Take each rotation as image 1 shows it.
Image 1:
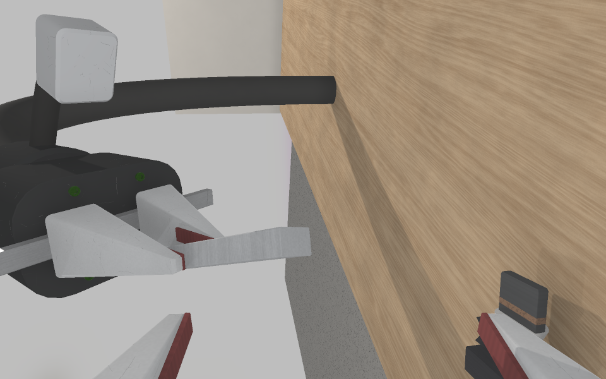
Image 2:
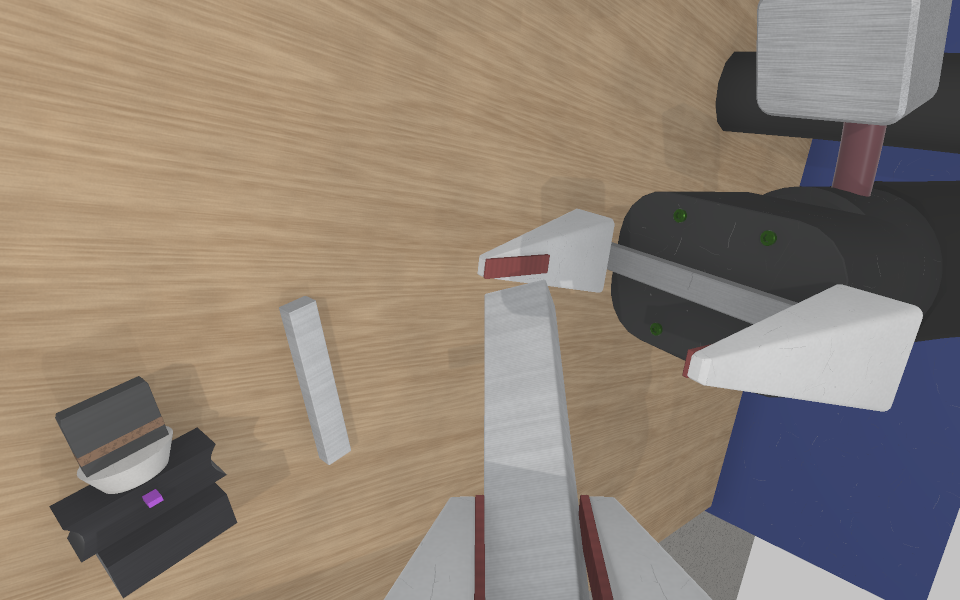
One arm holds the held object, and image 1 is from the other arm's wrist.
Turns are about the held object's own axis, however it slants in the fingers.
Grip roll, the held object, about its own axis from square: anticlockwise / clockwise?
clockwise

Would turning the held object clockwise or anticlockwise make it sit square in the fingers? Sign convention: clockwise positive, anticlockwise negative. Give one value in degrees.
-19

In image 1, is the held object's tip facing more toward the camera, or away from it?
toward

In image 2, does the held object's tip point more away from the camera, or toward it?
away
